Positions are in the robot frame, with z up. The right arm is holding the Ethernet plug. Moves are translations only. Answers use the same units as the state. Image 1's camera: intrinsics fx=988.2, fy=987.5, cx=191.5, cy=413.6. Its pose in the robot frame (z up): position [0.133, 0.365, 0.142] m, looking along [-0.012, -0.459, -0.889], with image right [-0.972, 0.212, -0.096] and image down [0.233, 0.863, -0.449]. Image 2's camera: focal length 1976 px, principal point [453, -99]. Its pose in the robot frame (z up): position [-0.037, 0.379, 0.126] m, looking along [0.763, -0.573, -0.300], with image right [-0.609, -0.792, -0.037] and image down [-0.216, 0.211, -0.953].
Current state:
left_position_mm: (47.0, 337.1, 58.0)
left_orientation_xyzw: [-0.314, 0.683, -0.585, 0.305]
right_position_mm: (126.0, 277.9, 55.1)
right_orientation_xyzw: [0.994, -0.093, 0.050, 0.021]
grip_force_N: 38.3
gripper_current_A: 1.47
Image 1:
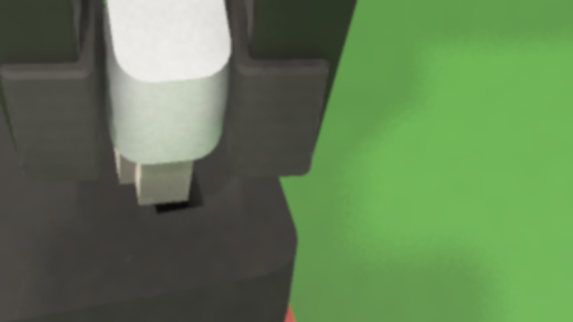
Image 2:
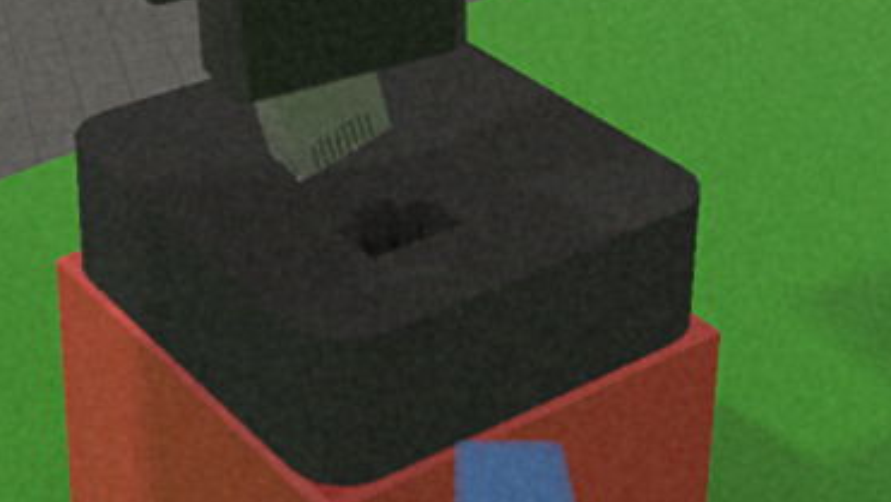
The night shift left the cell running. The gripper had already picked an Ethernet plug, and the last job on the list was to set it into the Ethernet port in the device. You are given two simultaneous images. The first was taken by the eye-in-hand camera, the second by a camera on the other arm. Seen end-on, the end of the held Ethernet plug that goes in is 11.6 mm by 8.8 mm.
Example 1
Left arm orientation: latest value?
[-0.314, 0.683, -0.585, 0.305]
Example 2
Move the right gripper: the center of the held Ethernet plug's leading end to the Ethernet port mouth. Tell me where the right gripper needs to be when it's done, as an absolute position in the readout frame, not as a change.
(123.8, 271.1, 43.5)
